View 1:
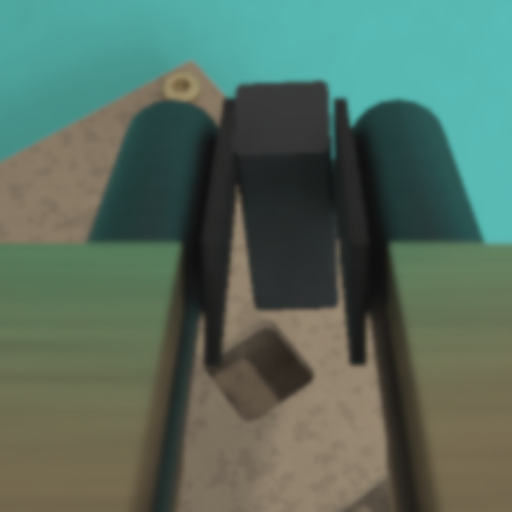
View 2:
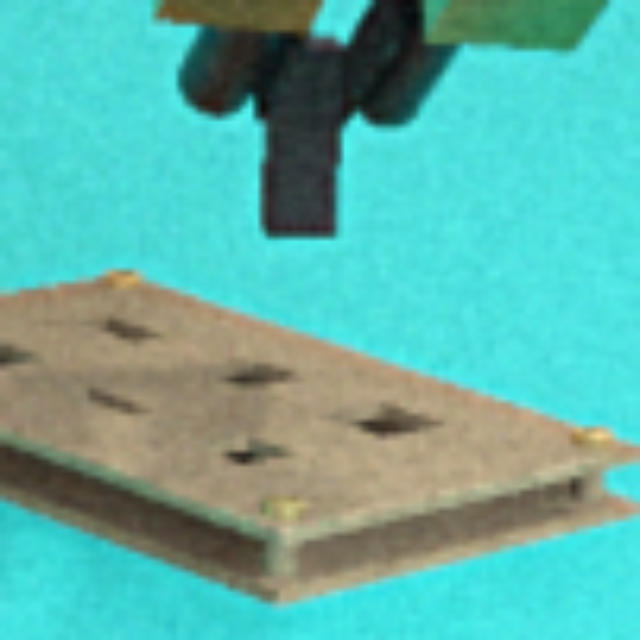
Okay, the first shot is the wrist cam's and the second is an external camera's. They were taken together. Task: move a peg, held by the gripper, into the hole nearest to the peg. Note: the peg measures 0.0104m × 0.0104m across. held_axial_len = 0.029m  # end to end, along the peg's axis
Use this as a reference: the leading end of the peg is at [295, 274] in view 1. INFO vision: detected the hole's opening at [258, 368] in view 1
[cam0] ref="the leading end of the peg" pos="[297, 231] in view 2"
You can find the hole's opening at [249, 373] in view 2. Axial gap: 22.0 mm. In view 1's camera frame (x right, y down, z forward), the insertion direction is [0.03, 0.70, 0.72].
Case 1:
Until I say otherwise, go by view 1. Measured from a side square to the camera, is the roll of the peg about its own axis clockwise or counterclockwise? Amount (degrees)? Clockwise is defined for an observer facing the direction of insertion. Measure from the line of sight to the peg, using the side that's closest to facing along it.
clockwise, 4°
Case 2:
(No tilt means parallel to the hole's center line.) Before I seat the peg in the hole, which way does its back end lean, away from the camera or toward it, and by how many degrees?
Away from the camera, by 2 degrees.
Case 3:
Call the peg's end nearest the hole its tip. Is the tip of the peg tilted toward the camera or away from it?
toward
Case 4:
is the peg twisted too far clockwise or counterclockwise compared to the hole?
clockwise
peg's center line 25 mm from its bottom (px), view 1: [284, 141]
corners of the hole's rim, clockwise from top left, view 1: [197, 360], [268, 314], [319, 377], [247, 426]
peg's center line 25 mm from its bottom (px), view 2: [304, 66]
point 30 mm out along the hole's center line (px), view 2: [265, 179]
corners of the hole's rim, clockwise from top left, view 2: [192, 369], [250, 358], [306, 377], [248, 388]
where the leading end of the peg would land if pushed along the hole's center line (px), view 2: [286, 373]
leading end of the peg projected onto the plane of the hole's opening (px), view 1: [299, 364]
